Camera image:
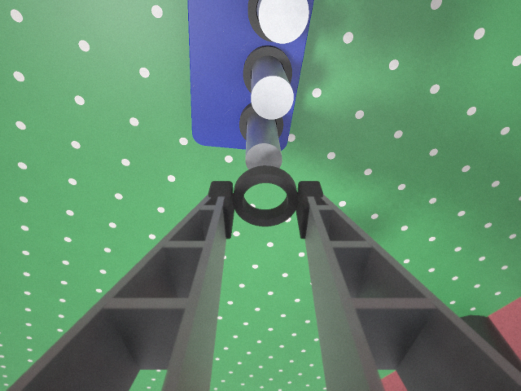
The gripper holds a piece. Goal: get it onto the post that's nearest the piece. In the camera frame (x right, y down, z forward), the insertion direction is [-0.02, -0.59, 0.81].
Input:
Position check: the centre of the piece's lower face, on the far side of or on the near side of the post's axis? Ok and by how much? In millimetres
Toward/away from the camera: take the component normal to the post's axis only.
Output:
far side, 4.4 mm
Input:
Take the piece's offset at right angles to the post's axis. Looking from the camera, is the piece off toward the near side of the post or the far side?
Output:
Far side
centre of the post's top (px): (263, 160)
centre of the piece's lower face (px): (265, 192)
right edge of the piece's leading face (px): (296, 190)
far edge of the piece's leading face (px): (266, 216)
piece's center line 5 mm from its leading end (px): (265, 200)
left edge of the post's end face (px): (245, 161)
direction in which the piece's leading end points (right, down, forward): [0.00, -0.59, 0.81]
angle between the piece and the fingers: 0°
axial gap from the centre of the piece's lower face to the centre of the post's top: 17.8 mm
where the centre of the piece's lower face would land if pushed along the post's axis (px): (263, 169)
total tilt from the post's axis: 1°
